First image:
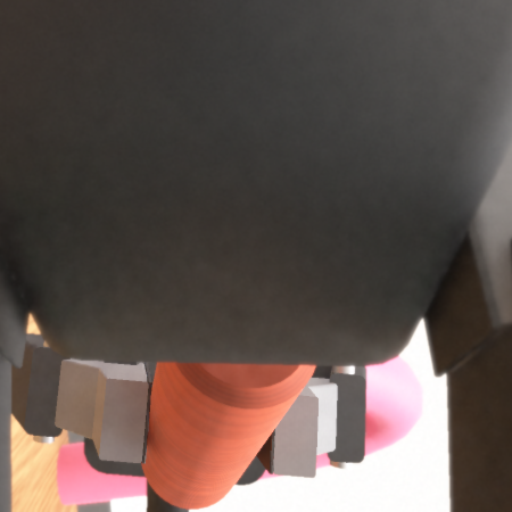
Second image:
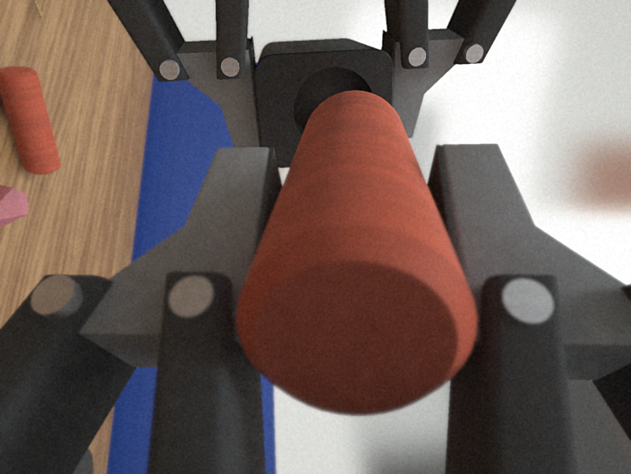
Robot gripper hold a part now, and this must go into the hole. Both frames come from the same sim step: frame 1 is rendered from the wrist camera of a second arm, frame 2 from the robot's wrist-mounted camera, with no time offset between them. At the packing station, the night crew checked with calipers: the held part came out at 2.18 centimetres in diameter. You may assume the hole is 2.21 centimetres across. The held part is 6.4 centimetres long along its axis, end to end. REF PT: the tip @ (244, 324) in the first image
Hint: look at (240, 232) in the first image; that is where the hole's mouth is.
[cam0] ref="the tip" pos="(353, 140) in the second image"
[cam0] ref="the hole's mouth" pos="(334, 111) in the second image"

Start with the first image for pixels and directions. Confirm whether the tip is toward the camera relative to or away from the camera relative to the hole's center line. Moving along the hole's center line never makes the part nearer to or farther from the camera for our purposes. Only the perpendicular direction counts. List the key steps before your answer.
The first image: tip at (244, 324), hole at (240, 232)
The second image: tip at (353, 140), hole at (334, 111)
Let g be the gap along the axis, d the offset away from the first image's camera, and s the offset to the right in the first image
s ≈ 1.0 mm
In the first image it looks 12.7 mm out along the axis: 0.57 g - 0.82 d + 0.01 s = 12.7
In the second image it looks 7.5 mm out along the axis: 0.23 g + 0.88 d + 0.42 s = 7.5
Solving: g = 24.6 mm, d = 1.6 mm
=> Away
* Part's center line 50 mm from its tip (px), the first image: (197, 435)
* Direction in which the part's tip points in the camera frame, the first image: [0.07, -0.64, -0.77]
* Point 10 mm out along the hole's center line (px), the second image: (339, 119)
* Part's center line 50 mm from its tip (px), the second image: (353, 260)
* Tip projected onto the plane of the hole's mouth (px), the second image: (339, 116)
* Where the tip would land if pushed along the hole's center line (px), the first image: (250, 221)
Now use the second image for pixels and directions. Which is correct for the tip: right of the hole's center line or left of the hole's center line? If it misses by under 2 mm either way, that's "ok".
ok
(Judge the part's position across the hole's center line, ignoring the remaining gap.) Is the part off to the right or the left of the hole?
It's off to the right.
